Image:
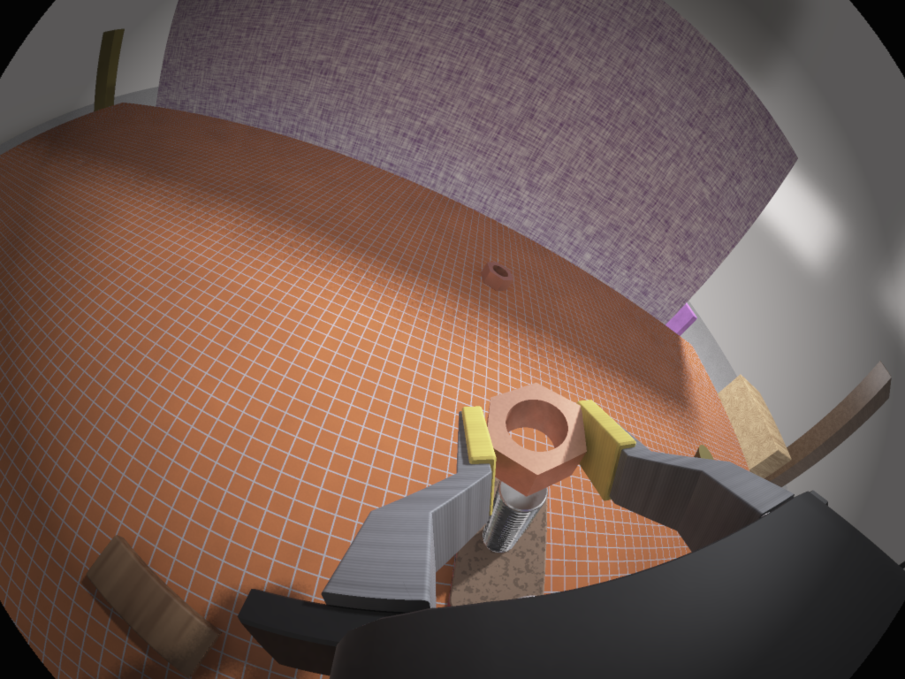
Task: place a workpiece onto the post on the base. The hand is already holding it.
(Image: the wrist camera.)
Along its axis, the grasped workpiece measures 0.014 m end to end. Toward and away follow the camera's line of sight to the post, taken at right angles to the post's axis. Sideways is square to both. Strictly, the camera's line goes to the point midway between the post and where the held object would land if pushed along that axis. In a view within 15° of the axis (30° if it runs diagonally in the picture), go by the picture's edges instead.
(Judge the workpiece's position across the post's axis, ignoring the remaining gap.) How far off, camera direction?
6.3 mm too far from the camera.
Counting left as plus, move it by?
-3.4 mm
